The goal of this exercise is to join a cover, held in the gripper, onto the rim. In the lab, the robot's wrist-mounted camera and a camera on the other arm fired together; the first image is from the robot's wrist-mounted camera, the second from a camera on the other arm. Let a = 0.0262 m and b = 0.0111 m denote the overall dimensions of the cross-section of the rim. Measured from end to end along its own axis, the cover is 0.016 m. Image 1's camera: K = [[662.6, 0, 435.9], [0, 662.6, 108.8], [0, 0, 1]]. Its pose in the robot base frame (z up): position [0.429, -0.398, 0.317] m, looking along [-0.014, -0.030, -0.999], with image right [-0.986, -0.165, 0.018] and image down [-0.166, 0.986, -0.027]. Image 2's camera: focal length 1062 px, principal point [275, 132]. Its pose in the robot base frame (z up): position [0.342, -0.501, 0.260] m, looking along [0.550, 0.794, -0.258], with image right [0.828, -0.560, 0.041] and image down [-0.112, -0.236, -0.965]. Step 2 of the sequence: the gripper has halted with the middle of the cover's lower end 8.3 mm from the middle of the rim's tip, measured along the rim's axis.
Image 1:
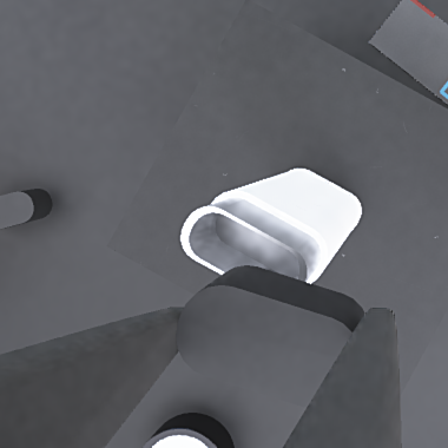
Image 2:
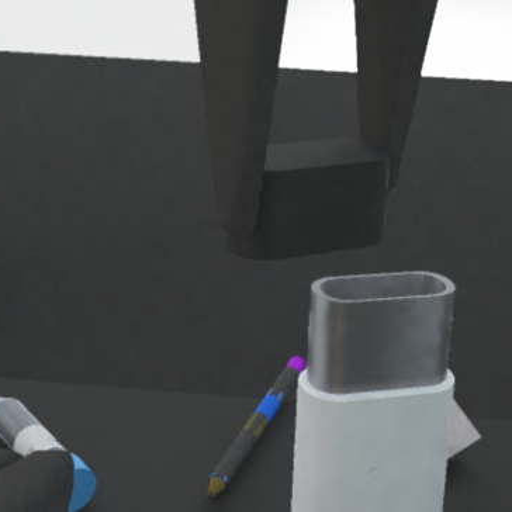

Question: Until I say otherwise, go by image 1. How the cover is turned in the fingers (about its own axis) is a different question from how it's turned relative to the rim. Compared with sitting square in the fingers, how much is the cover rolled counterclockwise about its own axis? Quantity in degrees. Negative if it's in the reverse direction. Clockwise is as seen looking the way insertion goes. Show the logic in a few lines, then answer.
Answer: Across its leading end, its midline runs from [210, 294] to [366, 343]
Square in the fingers, that would run from [206, 318] to [370, 319]
So it's rolled about 17° clockwise
Final answer: -17
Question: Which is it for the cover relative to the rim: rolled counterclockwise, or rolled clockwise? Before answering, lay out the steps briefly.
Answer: Across its leading end, its midline runs from [210, 294] to [366, 343]
Matched to the rim, that would run from [217, 279] to [359, 357]
So it's rolled about 11° counterclockwise
Final answer: Counterclockwise
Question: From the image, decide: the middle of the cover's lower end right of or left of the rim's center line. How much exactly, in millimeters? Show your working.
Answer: Leading end at [288, 318], rim at [244, 254]
Gap along the axis ≈ 8.3 mm
Pushed straight on, it lands at [297, 306]
Its miss has a component of 53.4 px right
Scale that way ≈ 5.12 px/mm
Offset = 53.4 / 5.12 = 10.4 mm
Final answer: 10.4 mm right
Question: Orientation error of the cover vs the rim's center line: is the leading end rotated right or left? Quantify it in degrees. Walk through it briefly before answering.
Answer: Leading end at [288, 318]
10 mm back along its center line: [276, 335]
If it were straight, that would be at [276, 335]
The difference has a component of 0.0 px left
At about 5.97 px/mm, that's 0.0 / 5.97 = 0.0 mm
Its rear end leans asin(0.0 / 10) = 0° that way
Final answer: 0°
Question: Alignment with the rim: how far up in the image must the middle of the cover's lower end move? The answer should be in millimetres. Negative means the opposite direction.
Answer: 10.2
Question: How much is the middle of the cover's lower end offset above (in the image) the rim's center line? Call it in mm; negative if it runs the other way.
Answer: -10.2
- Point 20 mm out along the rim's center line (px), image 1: [211, 277]
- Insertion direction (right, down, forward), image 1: [-0.02, 0.03, 1.00]
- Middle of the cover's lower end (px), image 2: [304, 239]
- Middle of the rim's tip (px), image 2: [383, 286]
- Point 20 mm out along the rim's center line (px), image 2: [391, 179]
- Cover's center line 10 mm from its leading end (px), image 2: [306, 185]
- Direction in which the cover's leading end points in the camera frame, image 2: [-0.04, 0.97, 0.26]
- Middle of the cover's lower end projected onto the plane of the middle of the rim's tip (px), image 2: [301, 282]
